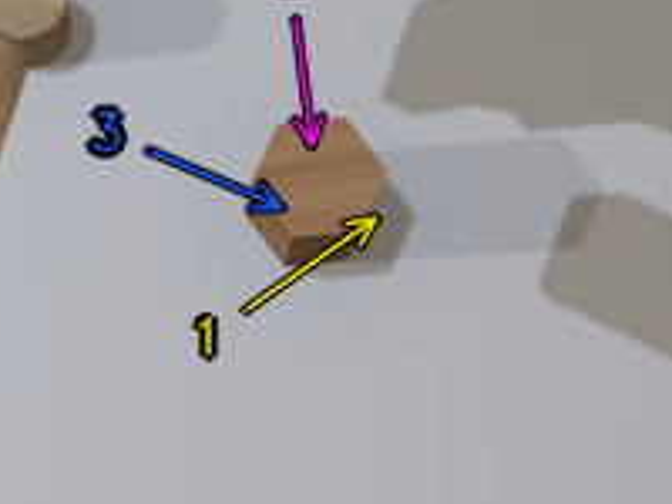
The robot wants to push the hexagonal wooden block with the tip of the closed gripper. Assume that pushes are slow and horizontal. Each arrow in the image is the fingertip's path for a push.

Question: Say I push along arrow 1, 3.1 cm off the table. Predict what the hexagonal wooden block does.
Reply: It slides, and turns counterclockwise by about 50° (seen from above).
